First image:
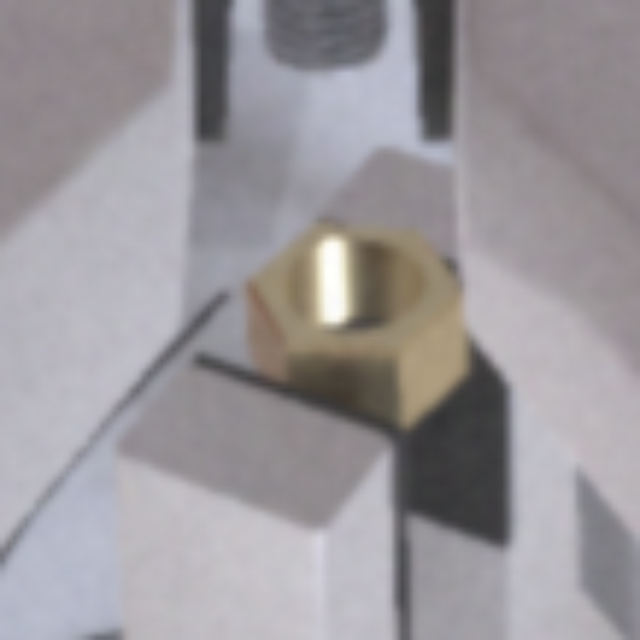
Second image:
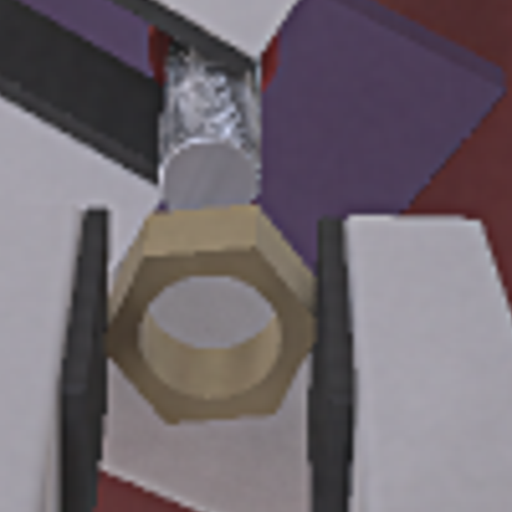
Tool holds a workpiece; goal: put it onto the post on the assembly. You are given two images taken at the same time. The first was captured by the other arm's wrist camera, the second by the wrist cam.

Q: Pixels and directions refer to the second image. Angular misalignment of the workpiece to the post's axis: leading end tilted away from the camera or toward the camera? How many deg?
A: away, 2°
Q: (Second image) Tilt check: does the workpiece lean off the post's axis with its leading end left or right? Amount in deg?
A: 0°
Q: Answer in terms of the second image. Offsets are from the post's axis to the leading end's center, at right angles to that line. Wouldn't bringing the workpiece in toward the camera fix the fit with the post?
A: No
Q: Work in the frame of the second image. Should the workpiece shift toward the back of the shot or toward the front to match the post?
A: Toward the back
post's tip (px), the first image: (325, 42)
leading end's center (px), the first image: (354, 284)
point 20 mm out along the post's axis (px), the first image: (328, 364)
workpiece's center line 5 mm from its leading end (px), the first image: (357, 361)
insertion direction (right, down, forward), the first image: [-0.01, -0.86, -0.51]
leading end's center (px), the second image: (212, 289)
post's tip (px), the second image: (208, 183)
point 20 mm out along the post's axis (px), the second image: (201, 367)
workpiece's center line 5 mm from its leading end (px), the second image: (210, 336)
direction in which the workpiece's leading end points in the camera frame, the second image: [0.04, -0.49, 0.87]
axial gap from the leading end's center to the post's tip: 14.4 mm
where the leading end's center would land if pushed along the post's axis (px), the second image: (216, 163)
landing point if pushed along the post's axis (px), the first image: (354, 46)
